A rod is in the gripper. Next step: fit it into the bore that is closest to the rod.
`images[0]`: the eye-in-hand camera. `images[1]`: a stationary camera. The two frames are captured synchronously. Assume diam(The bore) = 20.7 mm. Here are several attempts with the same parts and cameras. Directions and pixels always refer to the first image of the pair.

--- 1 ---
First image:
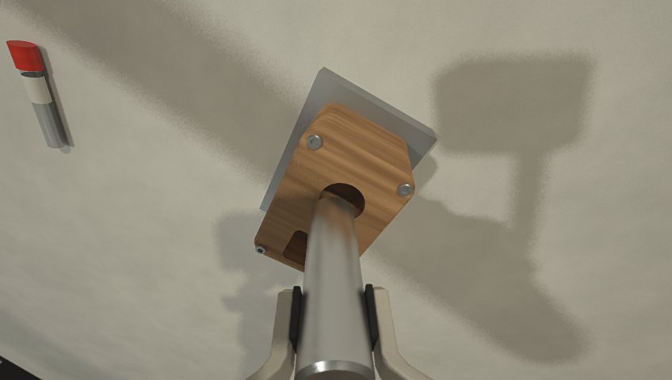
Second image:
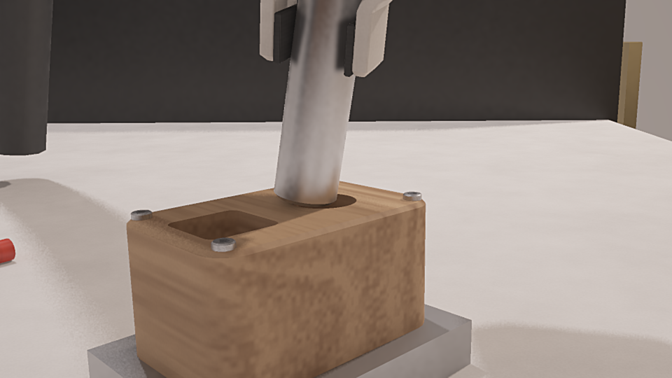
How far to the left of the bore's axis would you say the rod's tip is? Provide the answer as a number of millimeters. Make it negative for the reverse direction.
3
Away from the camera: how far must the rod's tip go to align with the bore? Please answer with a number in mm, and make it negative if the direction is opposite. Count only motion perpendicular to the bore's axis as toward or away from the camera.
-6
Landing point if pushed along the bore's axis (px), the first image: (332, 210)
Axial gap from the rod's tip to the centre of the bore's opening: 2 mm

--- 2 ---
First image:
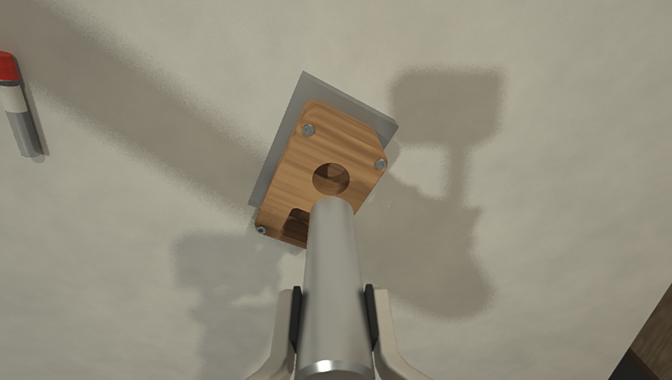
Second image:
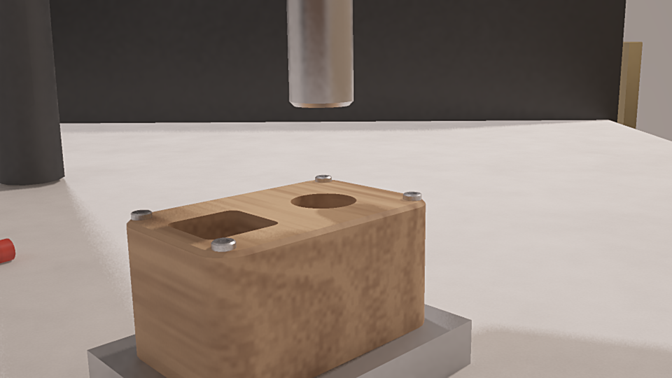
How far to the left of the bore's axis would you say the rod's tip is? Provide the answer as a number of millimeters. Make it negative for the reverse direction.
0
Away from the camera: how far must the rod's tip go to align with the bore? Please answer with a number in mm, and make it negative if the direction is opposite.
0
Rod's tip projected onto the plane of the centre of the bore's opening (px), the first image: (331, 179)
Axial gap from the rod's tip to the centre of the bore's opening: 30 mm

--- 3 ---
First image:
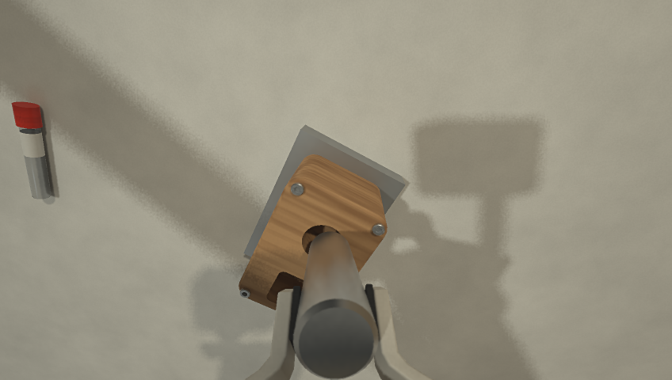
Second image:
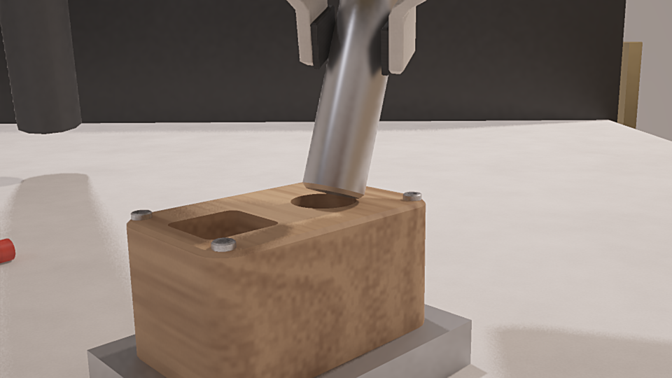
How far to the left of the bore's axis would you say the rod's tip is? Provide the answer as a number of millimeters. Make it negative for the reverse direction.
-4
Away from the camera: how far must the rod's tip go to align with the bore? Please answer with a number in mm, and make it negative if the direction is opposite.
-1
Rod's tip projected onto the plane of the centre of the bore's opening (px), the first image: (330, 247)
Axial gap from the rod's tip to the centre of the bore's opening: 3 mm
